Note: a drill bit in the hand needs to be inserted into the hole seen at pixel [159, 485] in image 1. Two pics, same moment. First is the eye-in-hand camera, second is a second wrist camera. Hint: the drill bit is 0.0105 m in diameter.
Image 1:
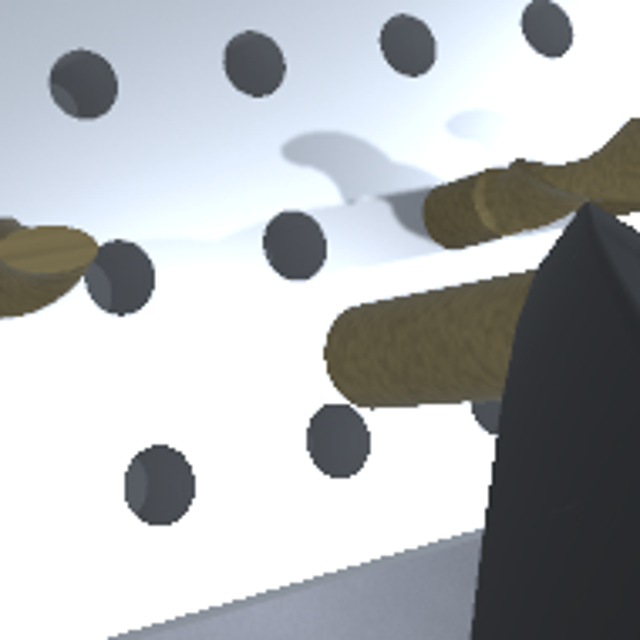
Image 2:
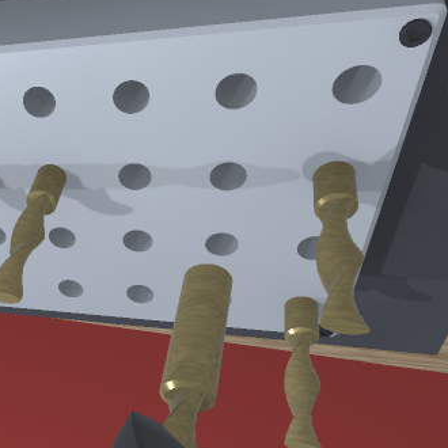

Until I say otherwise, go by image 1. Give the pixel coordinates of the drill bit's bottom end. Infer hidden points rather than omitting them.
(363, 357)
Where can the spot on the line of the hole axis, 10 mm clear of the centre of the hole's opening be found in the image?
(186, 485)
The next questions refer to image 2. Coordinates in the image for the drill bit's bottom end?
(208, 277)
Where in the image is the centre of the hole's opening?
(235, 91)
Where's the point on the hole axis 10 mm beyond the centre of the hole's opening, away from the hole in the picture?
(233, 111)
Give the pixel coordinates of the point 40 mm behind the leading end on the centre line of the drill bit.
(182, 421)
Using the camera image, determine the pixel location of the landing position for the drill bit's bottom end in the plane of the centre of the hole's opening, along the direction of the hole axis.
(225, 130)
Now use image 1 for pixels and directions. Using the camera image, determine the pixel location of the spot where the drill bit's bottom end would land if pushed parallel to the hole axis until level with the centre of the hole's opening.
(154, 392)
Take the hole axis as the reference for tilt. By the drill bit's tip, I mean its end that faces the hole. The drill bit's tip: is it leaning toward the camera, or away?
toward
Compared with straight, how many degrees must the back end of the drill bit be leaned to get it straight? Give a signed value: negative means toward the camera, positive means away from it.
-2°
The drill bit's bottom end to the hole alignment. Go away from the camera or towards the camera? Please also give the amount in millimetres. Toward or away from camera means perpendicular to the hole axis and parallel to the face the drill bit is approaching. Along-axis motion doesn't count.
Towards, 0.2 mm
